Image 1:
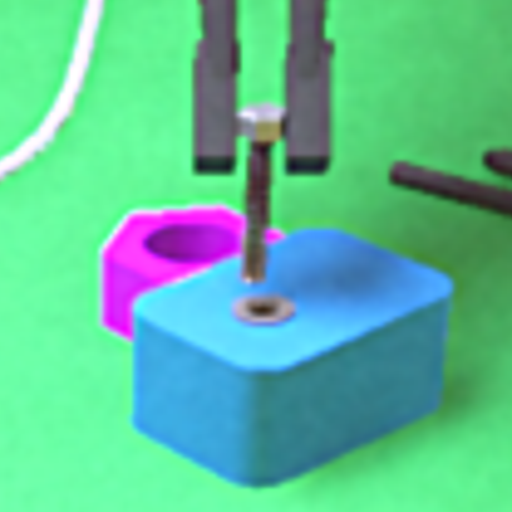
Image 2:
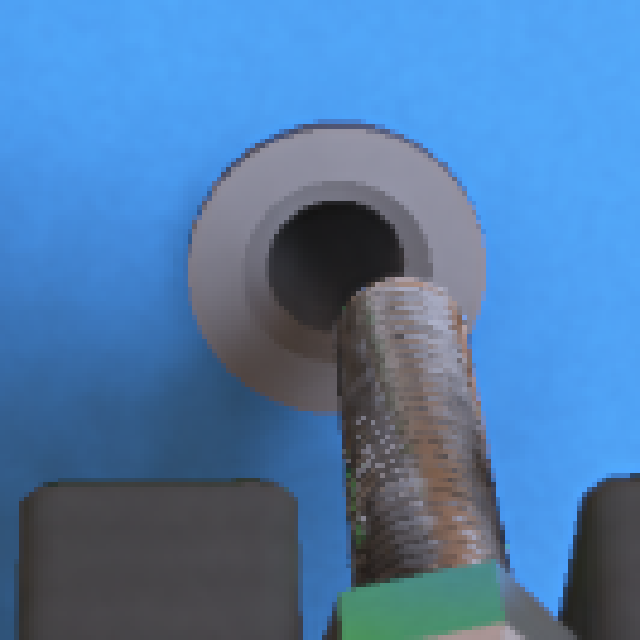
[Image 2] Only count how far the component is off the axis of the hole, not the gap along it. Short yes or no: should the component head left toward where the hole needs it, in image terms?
Yes
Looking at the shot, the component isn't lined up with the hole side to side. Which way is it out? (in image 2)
Right
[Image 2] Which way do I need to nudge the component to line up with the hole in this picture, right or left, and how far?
Left, 2 mm
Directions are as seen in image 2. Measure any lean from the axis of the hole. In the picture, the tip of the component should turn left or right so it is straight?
left
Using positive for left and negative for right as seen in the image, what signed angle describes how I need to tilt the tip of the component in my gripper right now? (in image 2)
2°
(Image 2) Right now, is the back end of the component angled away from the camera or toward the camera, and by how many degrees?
Away from the camera, 5 degrees
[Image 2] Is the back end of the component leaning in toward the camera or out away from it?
away
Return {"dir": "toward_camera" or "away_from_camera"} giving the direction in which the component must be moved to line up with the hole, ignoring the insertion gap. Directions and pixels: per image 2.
{"dir": "toward_camera"}
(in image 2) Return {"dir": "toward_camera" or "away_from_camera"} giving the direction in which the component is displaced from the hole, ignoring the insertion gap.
{"dir": "away_from_camera"}
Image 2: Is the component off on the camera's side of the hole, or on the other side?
the other side
